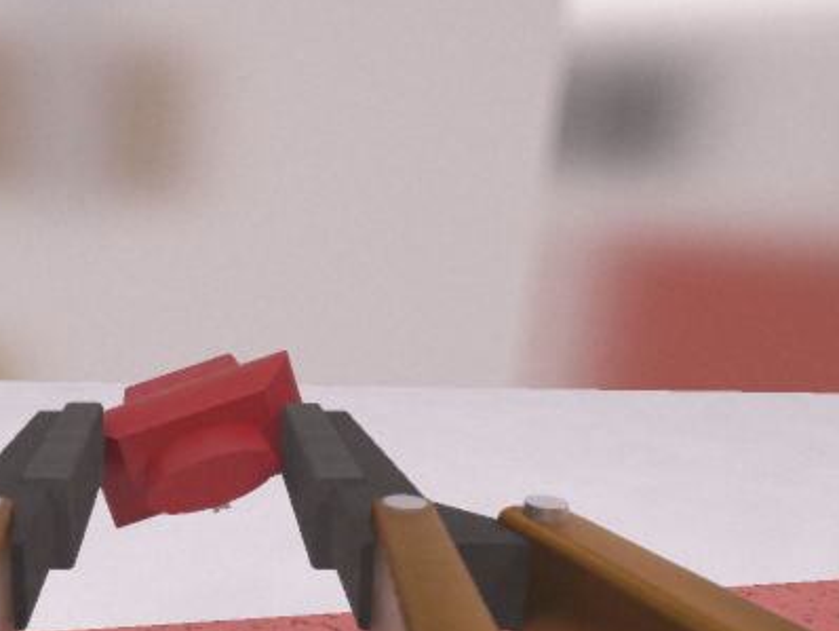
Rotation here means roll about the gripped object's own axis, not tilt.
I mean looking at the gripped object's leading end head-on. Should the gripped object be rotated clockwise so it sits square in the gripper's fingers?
no
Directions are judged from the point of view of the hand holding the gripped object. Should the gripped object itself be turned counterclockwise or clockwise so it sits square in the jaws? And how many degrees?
18 degrees clockwise
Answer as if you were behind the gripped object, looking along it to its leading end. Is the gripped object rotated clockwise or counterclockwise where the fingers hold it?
counterclockwise
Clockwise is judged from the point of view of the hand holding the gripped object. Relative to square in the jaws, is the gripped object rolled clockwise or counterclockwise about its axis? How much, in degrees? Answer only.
18 degrees counterclockwise
